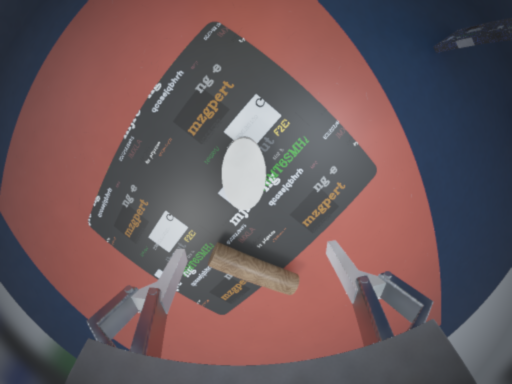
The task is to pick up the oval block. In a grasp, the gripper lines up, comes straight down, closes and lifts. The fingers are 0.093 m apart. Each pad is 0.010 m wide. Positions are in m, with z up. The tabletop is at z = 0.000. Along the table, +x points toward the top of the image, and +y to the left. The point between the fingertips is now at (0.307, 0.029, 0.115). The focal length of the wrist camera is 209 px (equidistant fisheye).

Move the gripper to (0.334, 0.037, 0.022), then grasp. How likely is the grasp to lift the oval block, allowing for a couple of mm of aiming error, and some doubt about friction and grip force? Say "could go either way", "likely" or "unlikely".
likely
